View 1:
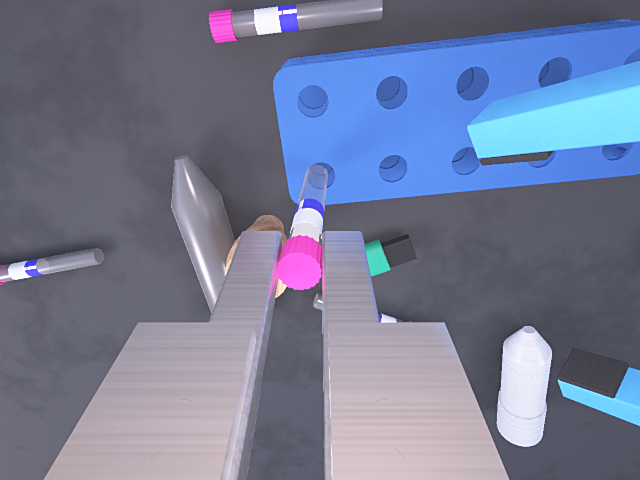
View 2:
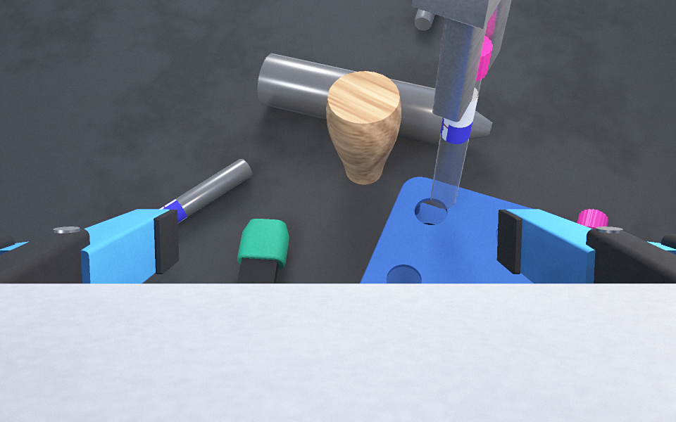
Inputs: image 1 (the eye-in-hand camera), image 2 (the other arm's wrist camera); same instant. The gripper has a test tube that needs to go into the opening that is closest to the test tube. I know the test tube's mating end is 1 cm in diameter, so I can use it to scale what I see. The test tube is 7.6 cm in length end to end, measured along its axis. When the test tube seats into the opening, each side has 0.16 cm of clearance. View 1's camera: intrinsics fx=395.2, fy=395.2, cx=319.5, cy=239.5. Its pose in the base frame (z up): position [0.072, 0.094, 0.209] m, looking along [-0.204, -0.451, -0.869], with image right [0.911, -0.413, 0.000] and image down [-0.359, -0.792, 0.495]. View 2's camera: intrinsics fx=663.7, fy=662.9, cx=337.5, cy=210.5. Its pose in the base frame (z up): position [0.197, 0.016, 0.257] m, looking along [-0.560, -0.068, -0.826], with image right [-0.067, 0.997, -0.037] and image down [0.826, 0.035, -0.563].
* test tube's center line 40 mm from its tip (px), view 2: (456, 127)
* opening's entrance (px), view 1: (321, 176)
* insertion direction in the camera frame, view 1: [0.00, -0.49, 0.87]
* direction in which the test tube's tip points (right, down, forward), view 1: [0.06, -0.50, 0.87]
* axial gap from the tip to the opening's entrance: 7.9 mm
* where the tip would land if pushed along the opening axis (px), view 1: (317, 168)
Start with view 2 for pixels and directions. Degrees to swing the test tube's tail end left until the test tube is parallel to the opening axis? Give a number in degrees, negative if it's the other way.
1
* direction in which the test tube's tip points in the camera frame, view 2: [0.01, 0.61, 0.80]
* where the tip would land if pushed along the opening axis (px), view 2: (441, 211)
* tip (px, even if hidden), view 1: (316, 174)
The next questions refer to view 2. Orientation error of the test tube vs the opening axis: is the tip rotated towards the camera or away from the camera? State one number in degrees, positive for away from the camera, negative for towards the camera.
-3
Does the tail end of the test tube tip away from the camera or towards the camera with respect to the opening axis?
away
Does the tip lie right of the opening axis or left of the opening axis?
right
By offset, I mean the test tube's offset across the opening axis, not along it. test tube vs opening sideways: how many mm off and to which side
4.0 mm, right
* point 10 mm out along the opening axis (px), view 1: (321, 184)
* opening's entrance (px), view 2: (430, 211)
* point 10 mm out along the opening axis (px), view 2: (433, 197)
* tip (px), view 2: (442, 199)
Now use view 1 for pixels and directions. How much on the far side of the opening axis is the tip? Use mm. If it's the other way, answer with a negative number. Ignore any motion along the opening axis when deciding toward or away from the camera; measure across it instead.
-3.6
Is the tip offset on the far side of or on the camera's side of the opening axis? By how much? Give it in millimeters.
camera's side, 3.6 mm
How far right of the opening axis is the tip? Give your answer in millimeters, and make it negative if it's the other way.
-1.9
